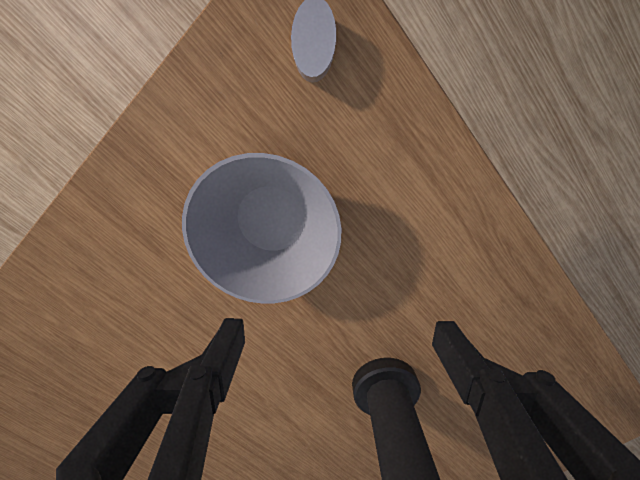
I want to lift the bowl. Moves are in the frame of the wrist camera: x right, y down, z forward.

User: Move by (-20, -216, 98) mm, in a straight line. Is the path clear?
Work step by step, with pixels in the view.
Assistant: Path of the gripper's tip: (339, 332) to (303, 1)
Height above the table: 203 mm to 36 mm
Nothing is in the way.
Answer: Yes.

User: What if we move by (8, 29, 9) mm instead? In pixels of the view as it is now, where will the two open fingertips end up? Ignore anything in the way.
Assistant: (269, 390) and (444, 392)
